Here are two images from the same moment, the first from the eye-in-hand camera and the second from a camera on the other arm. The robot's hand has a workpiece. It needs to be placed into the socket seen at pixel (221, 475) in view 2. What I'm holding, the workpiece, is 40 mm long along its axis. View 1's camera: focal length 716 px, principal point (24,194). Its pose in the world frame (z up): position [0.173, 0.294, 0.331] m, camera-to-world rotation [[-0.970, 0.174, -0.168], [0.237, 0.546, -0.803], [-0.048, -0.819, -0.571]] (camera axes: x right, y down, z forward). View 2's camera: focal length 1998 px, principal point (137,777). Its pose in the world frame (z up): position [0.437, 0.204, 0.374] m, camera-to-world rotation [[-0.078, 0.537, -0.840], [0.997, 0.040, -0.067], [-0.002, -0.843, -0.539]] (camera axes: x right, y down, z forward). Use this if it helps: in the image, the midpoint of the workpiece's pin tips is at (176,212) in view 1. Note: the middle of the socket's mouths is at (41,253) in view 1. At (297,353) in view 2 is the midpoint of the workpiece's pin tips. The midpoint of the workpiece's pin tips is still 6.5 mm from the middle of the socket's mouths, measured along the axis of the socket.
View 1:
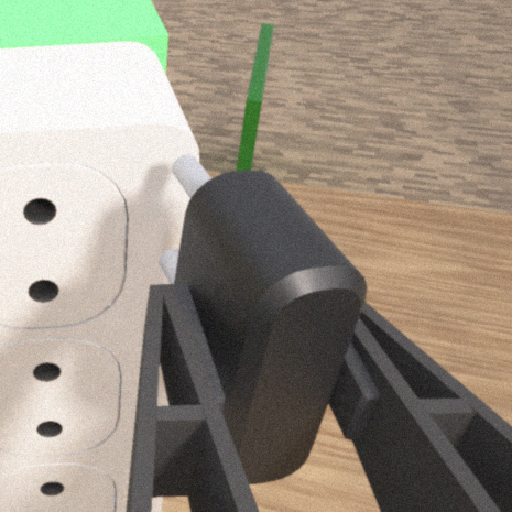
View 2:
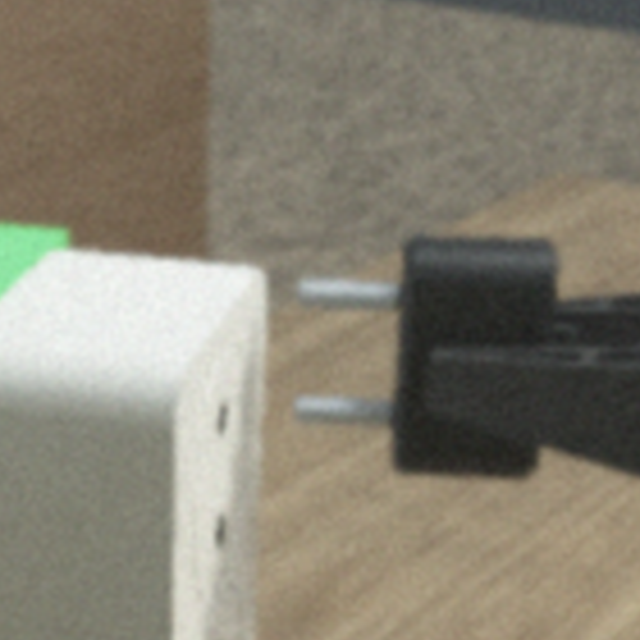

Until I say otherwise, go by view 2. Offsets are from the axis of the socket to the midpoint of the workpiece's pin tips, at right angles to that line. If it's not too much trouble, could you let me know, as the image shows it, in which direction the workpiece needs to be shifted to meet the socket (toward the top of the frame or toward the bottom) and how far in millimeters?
Toward the bottom of the frame, 20 mm

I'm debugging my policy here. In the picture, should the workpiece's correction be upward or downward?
Downward

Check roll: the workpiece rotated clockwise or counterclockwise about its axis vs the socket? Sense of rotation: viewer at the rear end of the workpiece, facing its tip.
clockwise

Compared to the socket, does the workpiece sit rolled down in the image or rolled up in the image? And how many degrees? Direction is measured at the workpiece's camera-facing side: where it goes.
3° up

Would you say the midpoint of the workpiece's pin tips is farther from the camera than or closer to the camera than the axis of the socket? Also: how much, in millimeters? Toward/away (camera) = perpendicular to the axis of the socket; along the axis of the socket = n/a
16 mm farther

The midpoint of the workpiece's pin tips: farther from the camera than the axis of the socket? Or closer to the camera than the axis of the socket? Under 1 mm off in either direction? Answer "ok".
farther

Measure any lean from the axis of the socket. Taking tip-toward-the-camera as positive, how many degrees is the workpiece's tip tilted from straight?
8 degrees

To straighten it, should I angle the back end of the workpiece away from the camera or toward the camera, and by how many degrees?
Toward the camera, 8 degrees

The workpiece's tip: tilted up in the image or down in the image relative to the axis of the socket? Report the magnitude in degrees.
4° down
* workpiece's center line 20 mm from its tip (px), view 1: (225,291)
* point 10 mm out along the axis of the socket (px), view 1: (44,289)
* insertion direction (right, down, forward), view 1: [-0.03, -0.57, 0.82]
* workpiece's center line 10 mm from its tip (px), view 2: (359,355)
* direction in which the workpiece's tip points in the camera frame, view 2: [-0.99, -0.06, 0.12]
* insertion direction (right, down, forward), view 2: [-0.96, -0.15, 0.24]
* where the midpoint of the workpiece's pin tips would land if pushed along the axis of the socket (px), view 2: (257,349)
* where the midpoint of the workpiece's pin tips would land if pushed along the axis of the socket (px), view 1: (168,190)

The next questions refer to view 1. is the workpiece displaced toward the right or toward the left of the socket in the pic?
toward the right
